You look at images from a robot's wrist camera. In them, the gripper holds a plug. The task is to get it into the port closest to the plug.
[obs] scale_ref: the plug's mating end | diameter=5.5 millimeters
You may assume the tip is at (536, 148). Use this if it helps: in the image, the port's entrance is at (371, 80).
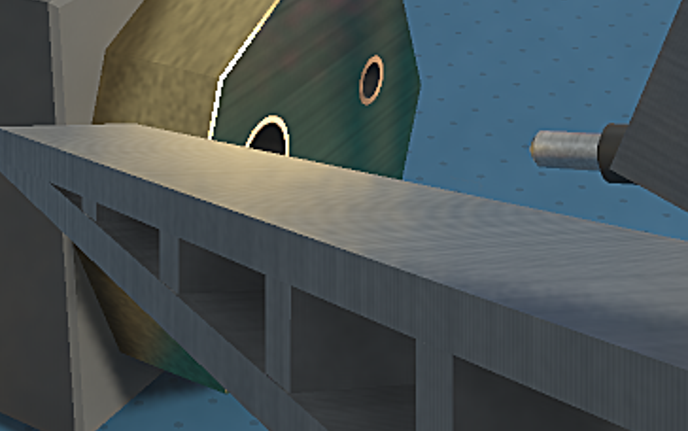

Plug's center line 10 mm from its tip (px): (603, 152)
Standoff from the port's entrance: 26 mm

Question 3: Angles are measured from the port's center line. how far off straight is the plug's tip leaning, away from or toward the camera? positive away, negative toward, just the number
+5.9°

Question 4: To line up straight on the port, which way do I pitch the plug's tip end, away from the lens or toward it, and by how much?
Toward the lens, 5.9°

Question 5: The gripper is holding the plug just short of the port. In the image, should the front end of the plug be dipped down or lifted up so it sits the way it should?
up

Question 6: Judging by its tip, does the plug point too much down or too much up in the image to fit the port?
down

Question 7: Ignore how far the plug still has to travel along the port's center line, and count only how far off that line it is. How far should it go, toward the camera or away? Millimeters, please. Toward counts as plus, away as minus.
+3 mm

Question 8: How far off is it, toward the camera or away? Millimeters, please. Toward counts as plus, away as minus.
-3 mm
